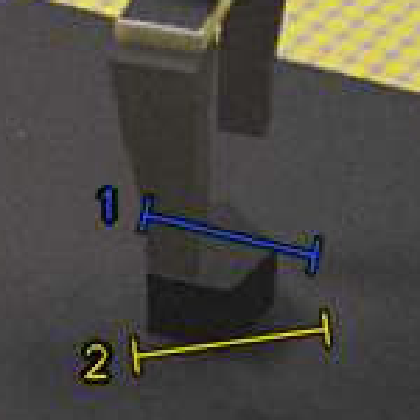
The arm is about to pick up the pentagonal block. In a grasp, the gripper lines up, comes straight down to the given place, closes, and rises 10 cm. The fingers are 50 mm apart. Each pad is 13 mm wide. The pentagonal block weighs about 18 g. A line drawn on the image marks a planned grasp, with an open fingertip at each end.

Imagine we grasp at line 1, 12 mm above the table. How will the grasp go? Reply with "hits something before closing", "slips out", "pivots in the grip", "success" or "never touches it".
slips out
